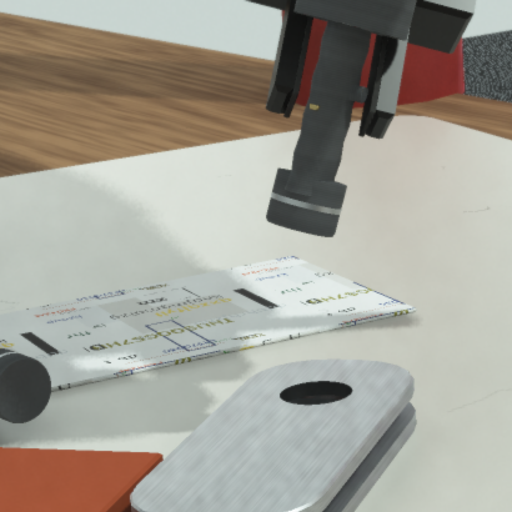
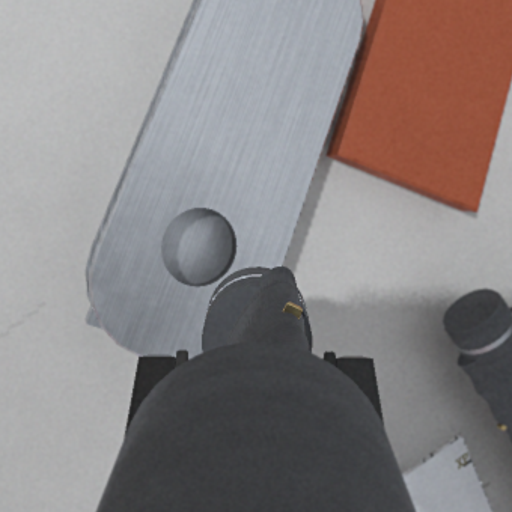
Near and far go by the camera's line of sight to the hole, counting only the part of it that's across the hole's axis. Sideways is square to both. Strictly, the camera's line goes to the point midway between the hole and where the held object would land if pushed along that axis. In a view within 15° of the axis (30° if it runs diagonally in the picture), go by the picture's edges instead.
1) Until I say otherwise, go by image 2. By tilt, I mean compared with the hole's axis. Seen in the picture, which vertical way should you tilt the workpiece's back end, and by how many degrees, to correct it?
Up, 15.1°

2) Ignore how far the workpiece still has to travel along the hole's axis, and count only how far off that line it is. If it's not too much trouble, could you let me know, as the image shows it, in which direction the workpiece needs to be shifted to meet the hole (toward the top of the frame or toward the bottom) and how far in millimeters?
Toward the top of the frame, 5.2 mm

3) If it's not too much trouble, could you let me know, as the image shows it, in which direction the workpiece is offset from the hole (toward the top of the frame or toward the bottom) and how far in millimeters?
Toward the bottom of the frame, 5.2 mm

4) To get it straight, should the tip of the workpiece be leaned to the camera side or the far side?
Lean it 13.7° to the camera side.

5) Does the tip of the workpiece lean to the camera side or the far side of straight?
It leans to the far side, by 13.7°.

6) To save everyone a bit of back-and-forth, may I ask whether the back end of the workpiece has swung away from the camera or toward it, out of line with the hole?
Toward

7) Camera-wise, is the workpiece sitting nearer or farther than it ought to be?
farther

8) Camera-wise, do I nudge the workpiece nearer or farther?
nearer

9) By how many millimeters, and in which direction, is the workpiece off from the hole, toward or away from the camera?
3.1 mm away from the camera
